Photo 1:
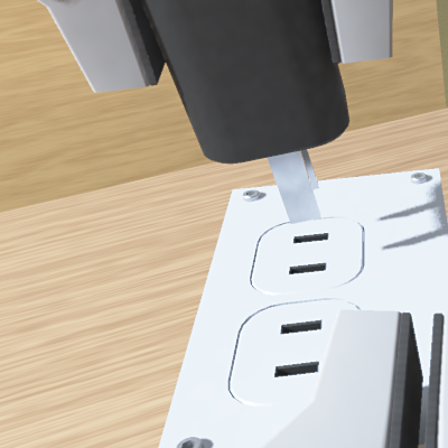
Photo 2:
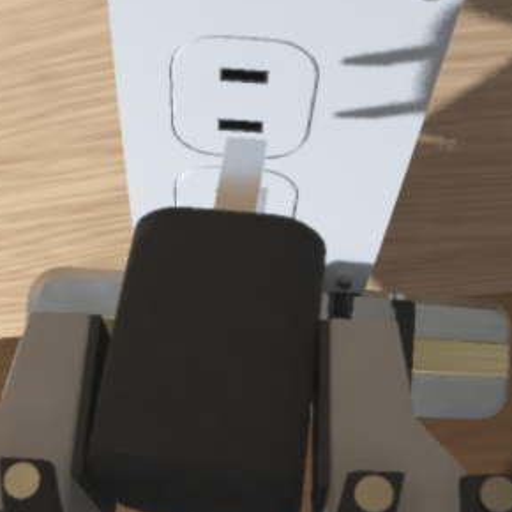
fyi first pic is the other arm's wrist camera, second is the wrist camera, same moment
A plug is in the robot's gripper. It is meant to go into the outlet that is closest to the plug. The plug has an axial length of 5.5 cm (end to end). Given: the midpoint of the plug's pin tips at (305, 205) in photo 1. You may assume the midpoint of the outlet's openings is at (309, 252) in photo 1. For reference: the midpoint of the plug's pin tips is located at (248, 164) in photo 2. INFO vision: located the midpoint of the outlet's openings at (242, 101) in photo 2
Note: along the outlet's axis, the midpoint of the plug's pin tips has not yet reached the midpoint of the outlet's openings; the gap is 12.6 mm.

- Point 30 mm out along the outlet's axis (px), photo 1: (278, 125)
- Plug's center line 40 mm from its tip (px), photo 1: (241, 12)
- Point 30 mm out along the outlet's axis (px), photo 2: (231, 248)
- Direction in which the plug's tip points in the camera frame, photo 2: [0.10, -0.90, 0.42]
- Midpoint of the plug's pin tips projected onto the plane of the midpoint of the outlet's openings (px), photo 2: (252, 107)
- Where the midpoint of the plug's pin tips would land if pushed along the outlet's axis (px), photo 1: (317, 255)
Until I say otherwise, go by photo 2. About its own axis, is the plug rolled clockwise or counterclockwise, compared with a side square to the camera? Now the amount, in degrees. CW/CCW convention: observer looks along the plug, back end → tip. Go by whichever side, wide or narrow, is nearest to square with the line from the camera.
Counterclockwise, 7°
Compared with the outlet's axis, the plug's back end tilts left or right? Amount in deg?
Left, 4°
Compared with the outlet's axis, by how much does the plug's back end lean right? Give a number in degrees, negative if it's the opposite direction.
-4
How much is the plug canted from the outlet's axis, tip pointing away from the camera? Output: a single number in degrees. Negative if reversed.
-1
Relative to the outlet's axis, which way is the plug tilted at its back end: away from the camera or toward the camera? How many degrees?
Away, 1°
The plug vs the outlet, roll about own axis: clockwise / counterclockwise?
Counterclockwise
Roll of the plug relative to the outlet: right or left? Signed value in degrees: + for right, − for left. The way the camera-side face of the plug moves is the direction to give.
-4
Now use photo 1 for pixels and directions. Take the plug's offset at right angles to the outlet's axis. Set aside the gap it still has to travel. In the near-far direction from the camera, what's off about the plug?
It's too near the camera.
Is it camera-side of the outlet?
Yes.
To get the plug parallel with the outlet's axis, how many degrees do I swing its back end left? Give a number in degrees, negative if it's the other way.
-5
